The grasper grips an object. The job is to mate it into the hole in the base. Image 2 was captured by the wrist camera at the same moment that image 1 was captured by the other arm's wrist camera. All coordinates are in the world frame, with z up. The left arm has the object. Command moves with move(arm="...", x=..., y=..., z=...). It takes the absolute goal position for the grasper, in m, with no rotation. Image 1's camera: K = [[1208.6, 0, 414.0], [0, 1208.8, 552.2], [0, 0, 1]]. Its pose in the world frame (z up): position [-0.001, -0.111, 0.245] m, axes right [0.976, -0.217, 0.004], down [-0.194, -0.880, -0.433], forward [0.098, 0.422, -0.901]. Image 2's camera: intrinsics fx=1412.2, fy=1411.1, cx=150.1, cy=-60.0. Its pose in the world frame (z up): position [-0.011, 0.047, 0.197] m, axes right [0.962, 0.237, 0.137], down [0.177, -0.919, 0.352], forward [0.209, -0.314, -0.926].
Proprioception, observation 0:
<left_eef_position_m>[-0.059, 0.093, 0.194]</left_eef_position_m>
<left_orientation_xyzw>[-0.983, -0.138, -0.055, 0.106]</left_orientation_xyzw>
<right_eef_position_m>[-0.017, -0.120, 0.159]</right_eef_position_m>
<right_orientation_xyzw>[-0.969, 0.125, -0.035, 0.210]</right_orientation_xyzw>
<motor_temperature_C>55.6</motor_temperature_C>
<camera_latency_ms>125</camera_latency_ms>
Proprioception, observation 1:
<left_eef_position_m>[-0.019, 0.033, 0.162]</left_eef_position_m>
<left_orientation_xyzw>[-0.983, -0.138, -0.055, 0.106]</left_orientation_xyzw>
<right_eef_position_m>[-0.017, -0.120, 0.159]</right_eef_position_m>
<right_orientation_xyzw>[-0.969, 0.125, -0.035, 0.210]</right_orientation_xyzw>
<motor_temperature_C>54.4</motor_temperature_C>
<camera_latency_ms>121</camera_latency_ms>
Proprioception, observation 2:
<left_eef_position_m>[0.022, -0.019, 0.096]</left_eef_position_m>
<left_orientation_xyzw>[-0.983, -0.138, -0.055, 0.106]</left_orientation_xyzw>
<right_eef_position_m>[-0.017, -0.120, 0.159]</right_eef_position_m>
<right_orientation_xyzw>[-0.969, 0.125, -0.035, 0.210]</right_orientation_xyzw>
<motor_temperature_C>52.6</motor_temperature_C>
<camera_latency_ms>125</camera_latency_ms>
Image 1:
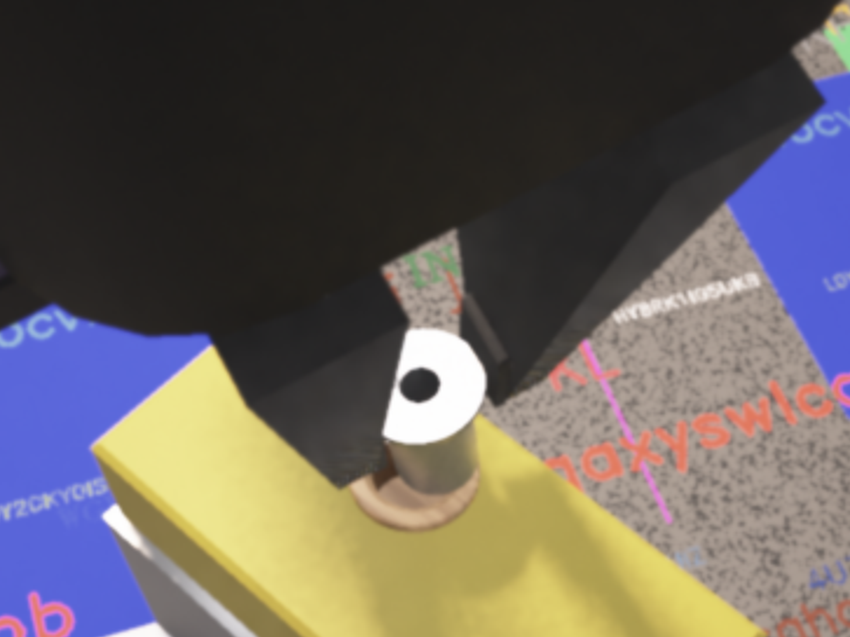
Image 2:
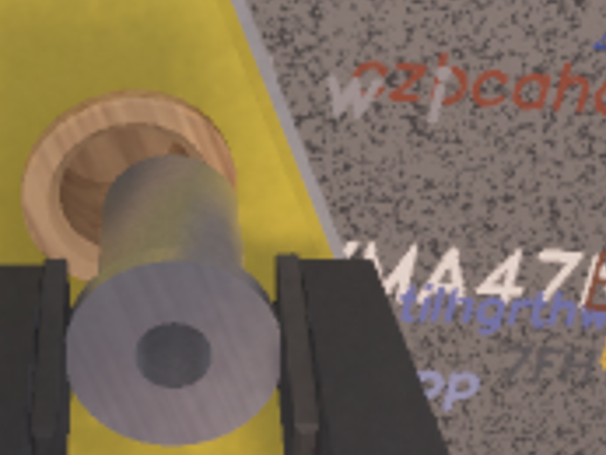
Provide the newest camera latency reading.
125 ms
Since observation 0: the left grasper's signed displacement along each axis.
[0.081, -0.112, -0.098]
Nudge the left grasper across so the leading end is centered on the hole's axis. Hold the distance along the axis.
move(arm="left", x=0.018, y=-0.019, z=0.096)
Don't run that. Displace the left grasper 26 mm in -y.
move(arm="left", x=0.022, y=-0.045, z=0.096)
